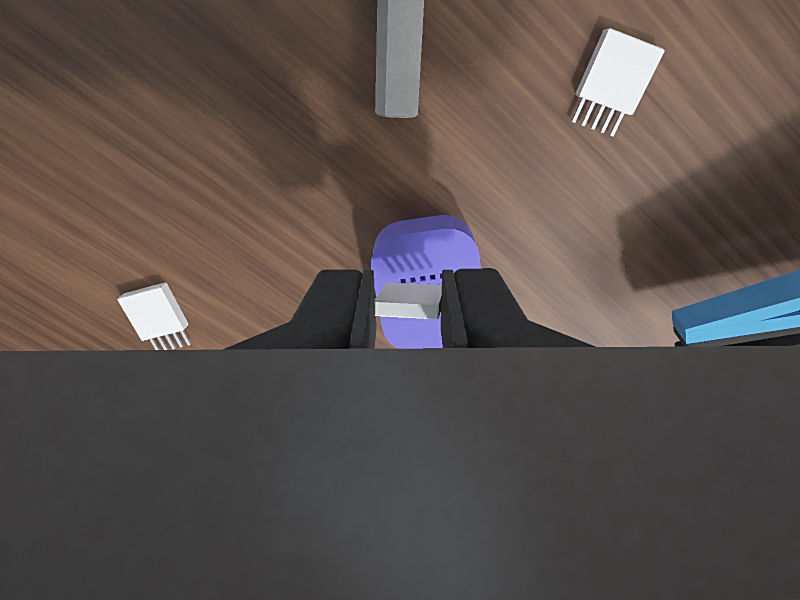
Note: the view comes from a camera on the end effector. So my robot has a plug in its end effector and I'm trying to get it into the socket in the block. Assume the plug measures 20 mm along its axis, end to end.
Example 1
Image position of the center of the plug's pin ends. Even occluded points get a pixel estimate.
[418, 284]
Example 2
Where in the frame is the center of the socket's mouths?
[422, 278]
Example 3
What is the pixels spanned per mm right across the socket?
3.9
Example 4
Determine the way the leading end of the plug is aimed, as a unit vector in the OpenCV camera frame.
[0.17, -0.31, 0.93]
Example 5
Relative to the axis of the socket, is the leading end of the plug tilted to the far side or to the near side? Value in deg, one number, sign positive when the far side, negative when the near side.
8
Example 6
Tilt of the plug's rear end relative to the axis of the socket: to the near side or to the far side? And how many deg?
near side, 8°
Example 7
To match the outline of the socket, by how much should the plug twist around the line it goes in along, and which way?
Anticlockwise, 8°.
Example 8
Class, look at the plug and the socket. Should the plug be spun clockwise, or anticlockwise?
anticlockwise
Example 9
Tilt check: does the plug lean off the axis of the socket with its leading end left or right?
right
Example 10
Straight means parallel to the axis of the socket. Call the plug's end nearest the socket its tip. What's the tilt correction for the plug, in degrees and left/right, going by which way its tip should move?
8° left
